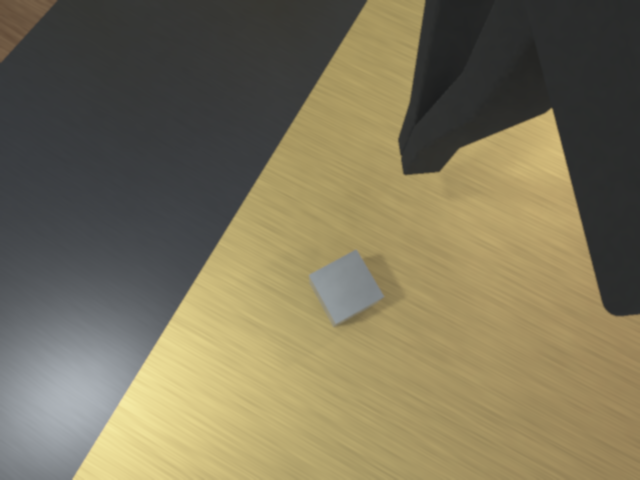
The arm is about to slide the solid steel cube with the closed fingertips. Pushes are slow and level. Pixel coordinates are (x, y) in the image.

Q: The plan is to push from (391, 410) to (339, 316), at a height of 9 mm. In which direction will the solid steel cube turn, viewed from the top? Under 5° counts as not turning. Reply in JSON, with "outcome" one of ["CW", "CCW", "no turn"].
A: {"outcome": "CW"}
